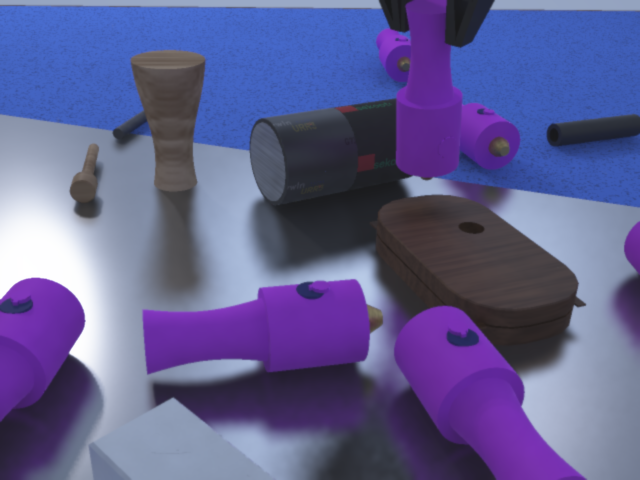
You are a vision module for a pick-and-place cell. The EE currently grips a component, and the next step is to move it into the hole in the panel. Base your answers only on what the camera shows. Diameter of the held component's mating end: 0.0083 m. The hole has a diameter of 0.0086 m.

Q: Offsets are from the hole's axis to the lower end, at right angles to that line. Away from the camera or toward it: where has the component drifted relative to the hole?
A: Away from it
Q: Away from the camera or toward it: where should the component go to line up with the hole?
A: Toward it
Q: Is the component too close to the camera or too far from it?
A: Too far
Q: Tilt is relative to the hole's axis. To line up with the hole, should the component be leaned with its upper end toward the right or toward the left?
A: Its upper end should be leaned toward the right.
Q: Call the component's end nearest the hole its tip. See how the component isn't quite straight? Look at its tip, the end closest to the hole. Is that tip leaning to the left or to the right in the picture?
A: Right
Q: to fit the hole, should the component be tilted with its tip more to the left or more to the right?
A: left
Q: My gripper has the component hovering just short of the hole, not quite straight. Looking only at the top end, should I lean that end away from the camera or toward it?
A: Away from the camera.
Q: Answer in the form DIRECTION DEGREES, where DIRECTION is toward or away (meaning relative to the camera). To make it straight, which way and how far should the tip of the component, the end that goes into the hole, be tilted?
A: toward 8
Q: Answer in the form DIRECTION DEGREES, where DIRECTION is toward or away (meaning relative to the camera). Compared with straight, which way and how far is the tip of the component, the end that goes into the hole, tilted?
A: away 8
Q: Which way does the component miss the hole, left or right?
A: left
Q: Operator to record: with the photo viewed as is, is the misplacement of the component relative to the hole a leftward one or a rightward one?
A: Leftward
